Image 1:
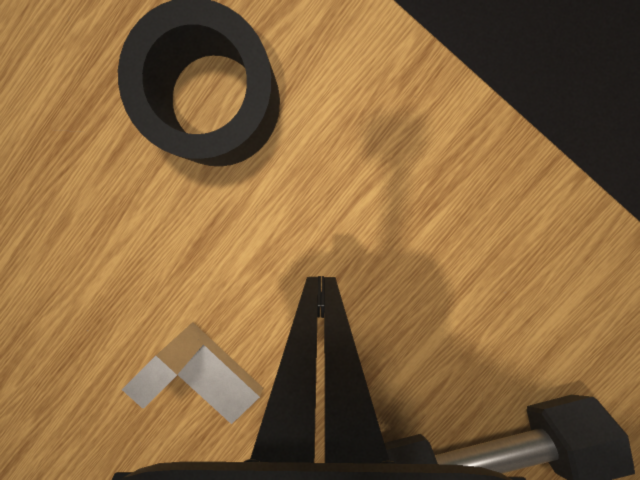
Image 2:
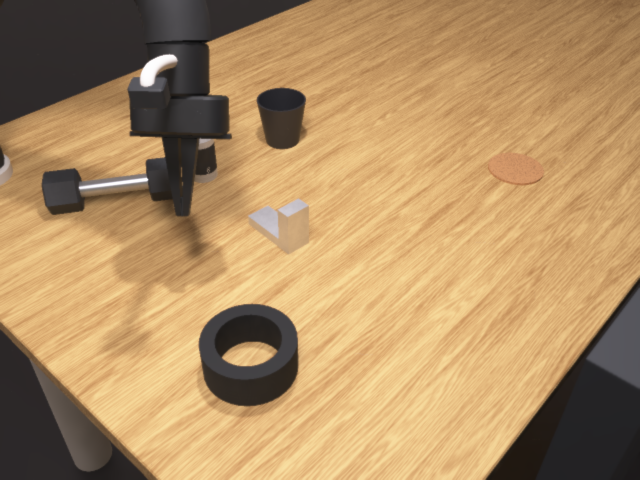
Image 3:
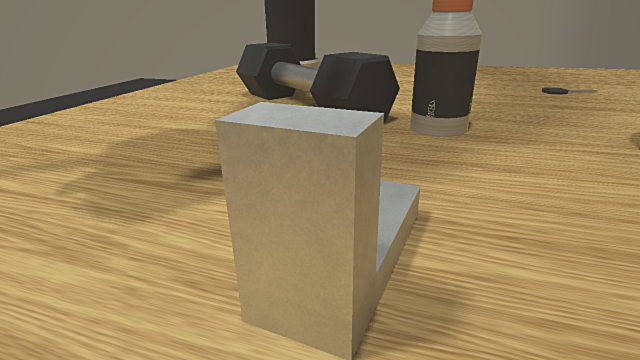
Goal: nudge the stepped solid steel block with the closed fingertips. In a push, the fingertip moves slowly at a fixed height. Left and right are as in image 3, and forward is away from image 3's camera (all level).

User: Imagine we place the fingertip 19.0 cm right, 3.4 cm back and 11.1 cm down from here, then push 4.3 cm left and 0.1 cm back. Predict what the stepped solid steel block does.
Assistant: It slides, and turns counterclockwise by about 25° (seen from above).
